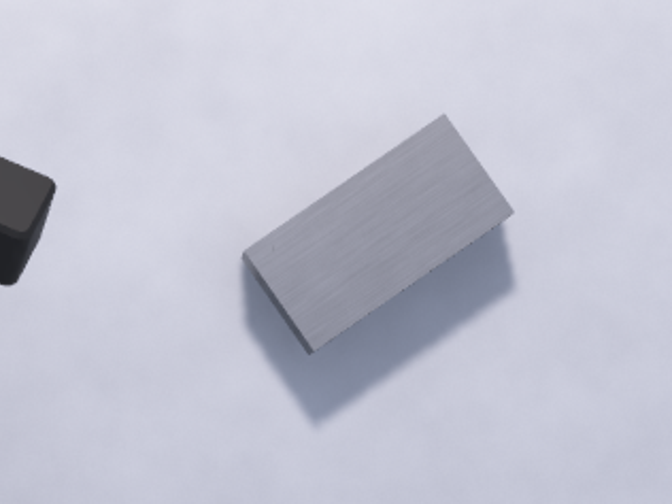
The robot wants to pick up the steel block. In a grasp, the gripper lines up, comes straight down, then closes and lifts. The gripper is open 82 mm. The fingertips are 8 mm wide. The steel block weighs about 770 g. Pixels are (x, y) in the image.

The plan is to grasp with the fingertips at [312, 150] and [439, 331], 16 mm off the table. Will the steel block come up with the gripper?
Yes.
